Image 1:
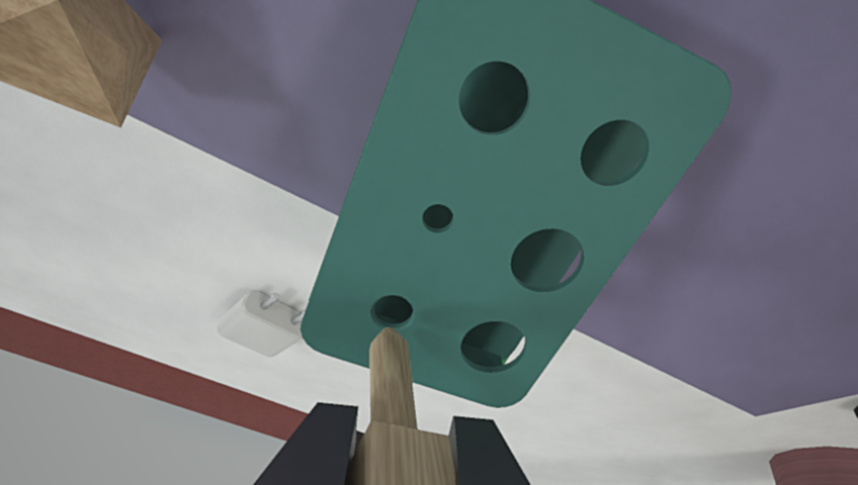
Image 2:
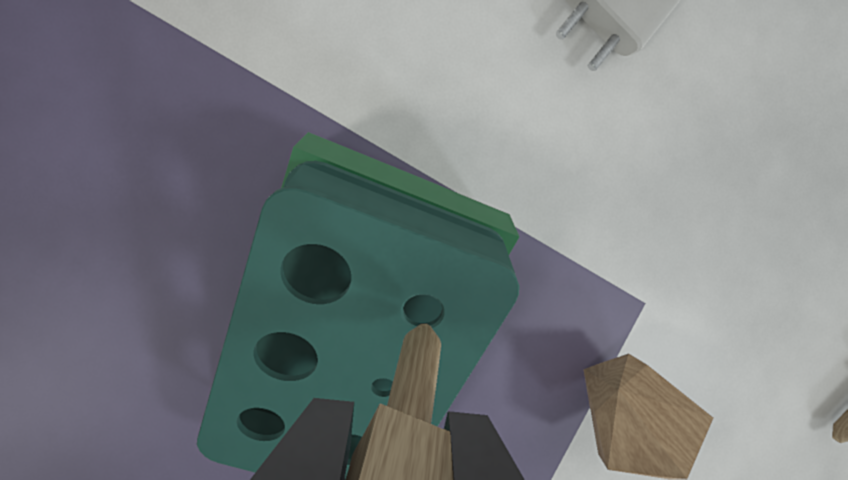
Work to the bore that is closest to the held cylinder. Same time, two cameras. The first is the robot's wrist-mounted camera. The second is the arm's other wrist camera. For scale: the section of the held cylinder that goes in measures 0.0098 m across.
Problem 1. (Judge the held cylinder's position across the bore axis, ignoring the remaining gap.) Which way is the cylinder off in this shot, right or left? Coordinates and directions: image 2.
It's off to the right.
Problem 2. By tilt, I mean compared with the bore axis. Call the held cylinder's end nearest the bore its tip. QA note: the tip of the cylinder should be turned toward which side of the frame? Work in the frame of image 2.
Left
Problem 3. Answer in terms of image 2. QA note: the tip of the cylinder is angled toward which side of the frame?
Right
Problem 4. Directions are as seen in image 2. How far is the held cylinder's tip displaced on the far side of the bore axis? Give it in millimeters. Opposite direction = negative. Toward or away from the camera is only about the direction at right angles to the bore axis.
0
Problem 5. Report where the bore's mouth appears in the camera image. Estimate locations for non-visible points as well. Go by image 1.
(392, 313)
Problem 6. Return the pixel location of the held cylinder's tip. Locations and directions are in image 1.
(388, 333)
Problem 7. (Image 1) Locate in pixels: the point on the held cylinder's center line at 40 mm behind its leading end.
(396, 470)
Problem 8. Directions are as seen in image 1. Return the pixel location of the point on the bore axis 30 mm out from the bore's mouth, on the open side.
(383, 392)
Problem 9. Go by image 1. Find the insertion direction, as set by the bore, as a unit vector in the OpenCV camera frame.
[0.00, -0.45, 0.89]
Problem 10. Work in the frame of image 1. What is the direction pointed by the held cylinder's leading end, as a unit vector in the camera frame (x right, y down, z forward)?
[-0.12, -0.47, 0.88]
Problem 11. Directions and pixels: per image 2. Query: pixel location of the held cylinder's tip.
(424, 330)
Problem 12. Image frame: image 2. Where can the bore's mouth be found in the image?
(422, 312)
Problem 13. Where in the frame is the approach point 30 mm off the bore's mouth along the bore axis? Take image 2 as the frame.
(422, 391)
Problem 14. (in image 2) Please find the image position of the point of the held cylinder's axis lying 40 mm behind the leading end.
(400, 459)
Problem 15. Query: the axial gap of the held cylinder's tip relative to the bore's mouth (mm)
9 mm
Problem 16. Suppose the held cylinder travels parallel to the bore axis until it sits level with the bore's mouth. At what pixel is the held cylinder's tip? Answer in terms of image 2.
(424, 311)
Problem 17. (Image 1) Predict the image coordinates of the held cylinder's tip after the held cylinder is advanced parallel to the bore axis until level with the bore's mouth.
(390, 314)
